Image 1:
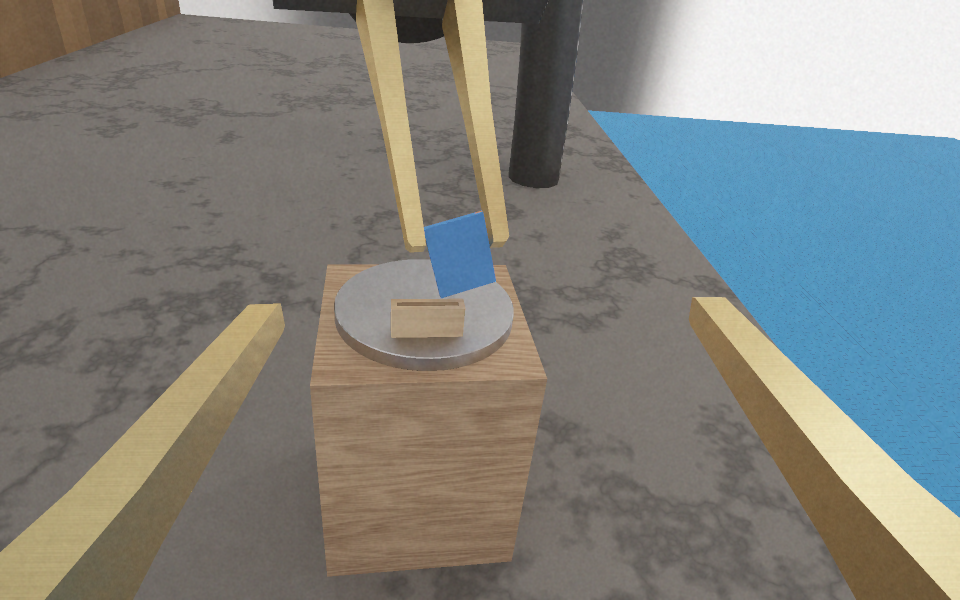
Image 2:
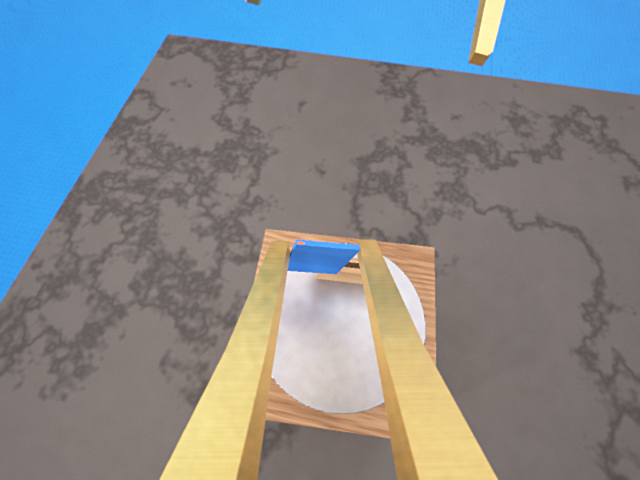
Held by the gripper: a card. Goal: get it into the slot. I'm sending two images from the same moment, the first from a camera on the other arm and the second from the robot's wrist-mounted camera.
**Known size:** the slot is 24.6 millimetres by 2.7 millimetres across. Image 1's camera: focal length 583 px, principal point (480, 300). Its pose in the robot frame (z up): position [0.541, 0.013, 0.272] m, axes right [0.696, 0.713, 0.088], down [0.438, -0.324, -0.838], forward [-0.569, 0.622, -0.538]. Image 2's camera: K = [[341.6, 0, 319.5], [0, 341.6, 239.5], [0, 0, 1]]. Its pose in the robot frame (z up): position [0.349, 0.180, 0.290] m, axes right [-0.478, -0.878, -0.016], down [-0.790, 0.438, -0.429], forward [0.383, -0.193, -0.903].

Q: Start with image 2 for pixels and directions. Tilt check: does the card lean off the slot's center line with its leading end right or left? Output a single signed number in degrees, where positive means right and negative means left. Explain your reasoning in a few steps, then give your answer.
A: Leading end at (310, 270)
30 mm back along its center line: (327, 246)
If it were straight, that would be at (306, 242)
The difference has a component of 20.8 px right
At about 2.71 px/mm, that's 20.8 / 2.71 = 7.7 mm
Its back end leans asin(7.7 / 30) = 15° that way, so its leading end points left
=> -15
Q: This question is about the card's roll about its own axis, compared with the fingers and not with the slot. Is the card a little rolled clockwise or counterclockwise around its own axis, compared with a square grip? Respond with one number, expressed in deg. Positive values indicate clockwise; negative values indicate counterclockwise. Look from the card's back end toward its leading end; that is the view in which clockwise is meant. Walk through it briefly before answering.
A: Across its leading end, its midline runs from (283, 268) to (336, 272)
Square in the fingers, that would run from (283, 268) to (336, 272)
So it's rolled about 0°
=> 0
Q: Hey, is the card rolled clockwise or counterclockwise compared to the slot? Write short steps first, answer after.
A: Across its leading end, its midline runs from (283, 268) to (336, 272)
Matched to the slot, that would run from (284, 265) to (335, 275)
So it's rolled about 8° counterclockwise
=> Counterclockwise
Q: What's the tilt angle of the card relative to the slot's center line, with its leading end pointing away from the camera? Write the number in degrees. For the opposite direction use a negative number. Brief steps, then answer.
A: Leading end at (310, 270)
30 mm back along its center line: (327, 246)
If it were straight, that would be at (306, 242)
The difference has a component of 2.9 px towards the camera
At about 2.47 px/mm, that's 2.9 / 2.47 = 1.2 mm
Its back end leans asin(1.2 / 30) = 2° that way, so its leading end points away from the camera
=> 2
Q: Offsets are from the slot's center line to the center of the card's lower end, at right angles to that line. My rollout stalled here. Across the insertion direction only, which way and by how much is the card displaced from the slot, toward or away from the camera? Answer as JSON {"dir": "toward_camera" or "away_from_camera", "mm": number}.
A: {"dir": "toward_camera", "mm": 4.5}
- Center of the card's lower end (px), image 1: (468, 289)
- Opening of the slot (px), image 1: (428, 303)
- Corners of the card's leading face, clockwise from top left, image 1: (439, 296), (494, 279), (496, 281), (440, 298)
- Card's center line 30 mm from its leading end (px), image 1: (453, 224)
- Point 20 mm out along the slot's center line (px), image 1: (430, 260)
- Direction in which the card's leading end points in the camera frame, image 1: [0.17, 0.82, 0.55]
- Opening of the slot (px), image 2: (348, 264)
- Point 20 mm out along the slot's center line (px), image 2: (351, 246)
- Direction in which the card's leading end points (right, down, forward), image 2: [-0.24, 0.37, 0.90]
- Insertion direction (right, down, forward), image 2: [0.02, 0.43, 0.90]
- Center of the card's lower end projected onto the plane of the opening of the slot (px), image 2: (310, 272)
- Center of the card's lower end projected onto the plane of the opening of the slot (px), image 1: (467, 295)
